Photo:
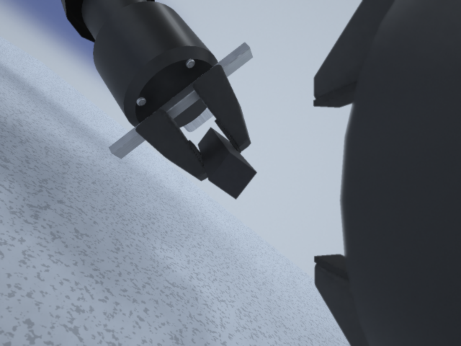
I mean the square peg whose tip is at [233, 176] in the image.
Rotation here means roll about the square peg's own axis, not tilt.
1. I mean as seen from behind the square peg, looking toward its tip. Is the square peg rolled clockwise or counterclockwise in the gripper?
clockwise

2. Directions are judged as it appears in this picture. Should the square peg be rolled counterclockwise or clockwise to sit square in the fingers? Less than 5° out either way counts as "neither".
clockwise

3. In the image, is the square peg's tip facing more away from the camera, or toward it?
toward

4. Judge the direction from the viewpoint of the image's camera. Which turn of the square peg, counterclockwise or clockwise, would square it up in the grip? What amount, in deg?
16° clockwise
